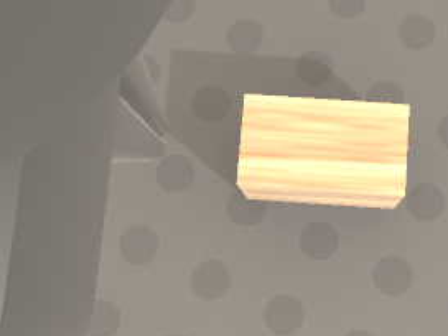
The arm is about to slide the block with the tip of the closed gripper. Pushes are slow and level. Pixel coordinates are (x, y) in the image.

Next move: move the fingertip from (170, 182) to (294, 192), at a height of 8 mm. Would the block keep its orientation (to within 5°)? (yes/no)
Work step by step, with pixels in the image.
In the image, it goes mostly right.
The center of mass is at (323, 154).
The push's line passes below the center of mass.
Pushing right, below the center of mass, turns it counterclockwise.
Answer: no
